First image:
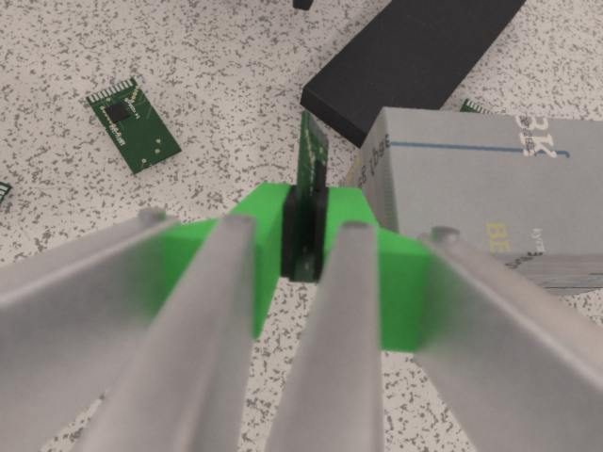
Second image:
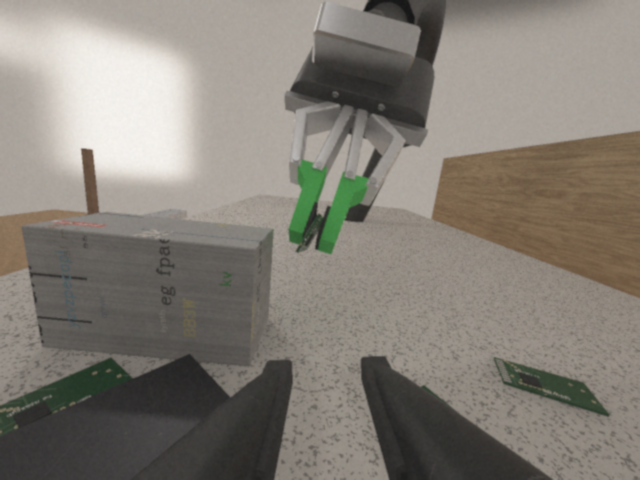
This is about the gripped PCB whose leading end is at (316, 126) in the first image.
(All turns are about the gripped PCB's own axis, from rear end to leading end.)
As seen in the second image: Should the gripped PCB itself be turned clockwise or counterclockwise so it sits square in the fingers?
Counterclockwise
